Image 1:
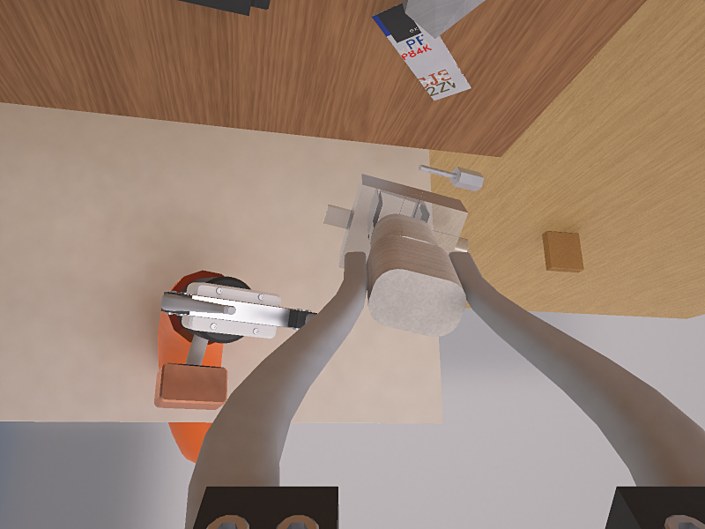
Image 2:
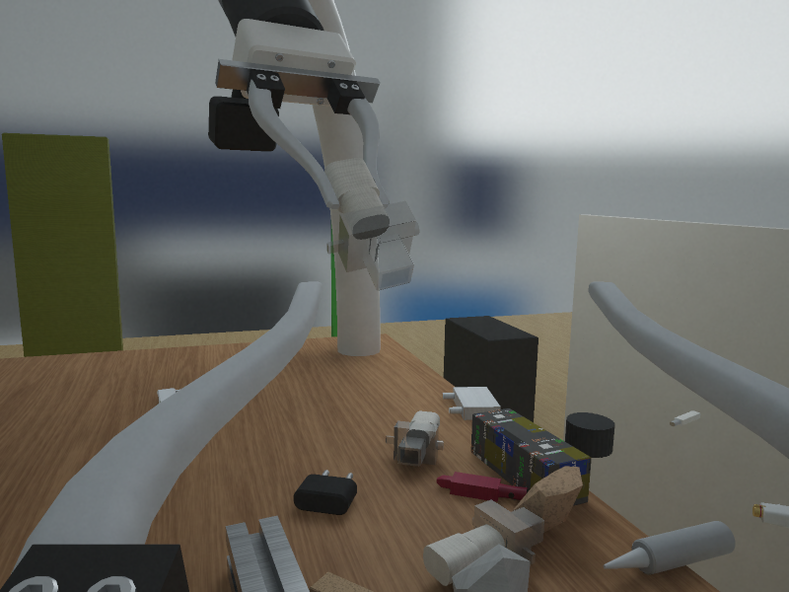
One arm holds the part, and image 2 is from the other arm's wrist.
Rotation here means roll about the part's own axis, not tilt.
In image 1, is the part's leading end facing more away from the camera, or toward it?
away

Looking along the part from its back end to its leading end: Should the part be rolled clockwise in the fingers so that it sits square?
no
